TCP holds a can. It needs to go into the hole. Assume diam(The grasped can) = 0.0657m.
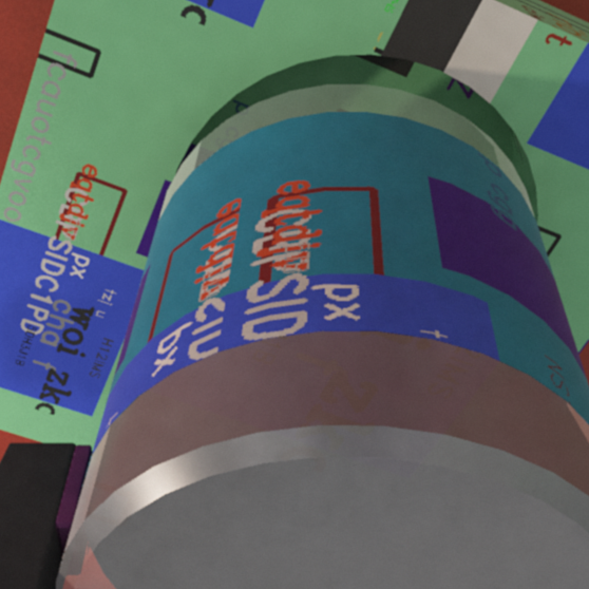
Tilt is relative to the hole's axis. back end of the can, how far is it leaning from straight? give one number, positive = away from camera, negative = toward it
+4°

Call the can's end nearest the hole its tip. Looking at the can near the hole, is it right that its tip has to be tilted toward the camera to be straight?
No

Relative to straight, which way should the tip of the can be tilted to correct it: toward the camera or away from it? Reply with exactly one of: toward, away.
away

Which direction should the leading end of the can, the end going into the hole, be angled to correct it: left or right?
left

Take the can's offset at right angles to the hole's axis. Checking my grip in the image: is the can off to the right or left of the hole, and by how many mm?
Left, 1.7 mm

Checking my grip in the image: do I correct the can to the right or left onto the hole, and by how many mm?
Right, 1.7 mm

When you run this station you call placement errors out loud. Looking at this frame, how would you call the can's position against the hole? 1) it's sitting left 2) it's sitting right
1
